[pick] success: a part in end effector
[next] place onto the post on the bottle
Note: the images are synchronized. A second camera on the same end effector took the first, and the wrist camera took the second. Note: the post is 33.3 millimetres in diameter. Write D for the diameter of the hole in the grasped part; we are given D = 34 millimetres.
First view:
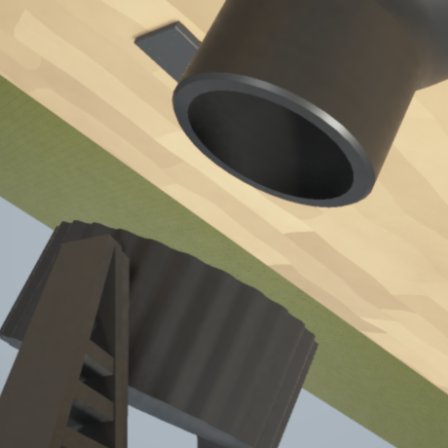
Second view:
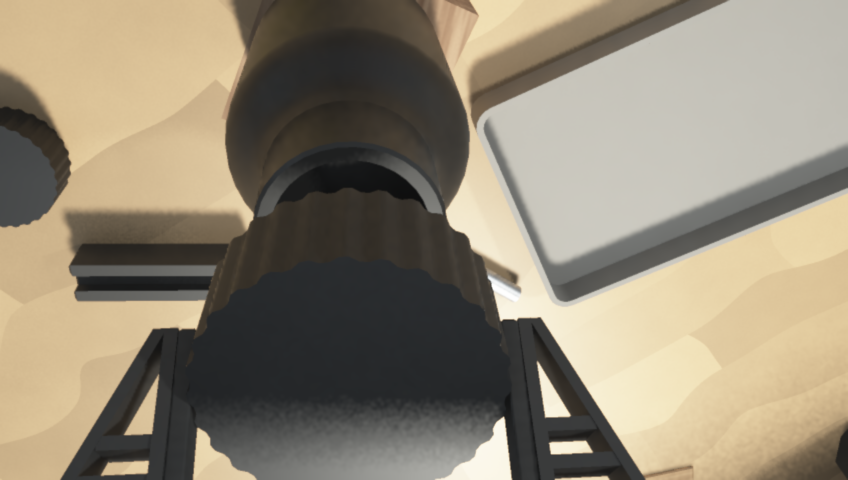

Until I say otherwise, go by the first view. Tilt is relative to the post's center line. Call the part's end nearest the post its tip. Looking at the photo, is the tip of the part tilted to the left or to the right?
To the left.

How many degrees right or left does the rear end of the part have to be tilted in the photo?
1.8° left.

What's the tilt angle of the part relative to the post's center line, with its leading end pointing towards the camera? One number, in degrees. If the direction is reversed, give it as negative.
1.1

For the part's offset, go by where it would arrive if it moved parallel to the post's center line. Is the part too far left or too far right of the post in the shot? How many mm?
Left, 1 mm

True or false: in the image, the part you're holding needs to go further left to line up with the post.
False

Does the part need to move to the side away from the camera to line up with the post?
No

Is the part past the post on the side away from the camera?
Yes

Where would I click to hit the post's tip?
(268, 149)

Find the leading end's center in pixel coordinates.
(185, 292)

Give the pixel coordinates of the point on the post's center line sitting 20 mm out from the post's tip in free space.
(211, 263)

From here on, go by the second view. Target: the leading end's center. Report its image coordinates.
(353, 313)

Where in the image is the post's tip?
(351, 233)

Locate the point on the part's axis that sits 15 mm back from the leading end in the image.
(351, 386)

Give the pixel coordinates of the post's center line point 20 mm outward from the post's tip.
(352, 300)

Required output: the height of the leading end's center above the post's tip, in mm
25 mm

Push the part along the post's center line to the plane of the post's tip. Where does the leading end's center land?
(351, 225)

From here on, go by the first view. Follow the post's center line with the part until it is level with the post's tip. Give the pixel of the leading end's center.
(260, 146)

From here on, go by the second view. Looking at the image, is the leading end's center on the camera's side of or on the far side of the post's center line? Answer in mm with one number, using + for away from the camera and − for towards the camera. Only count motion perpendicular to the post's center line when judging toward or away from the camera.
-1

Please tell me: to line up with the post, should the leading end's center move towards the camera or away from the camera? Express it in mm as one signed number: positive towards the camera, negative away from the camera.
-1
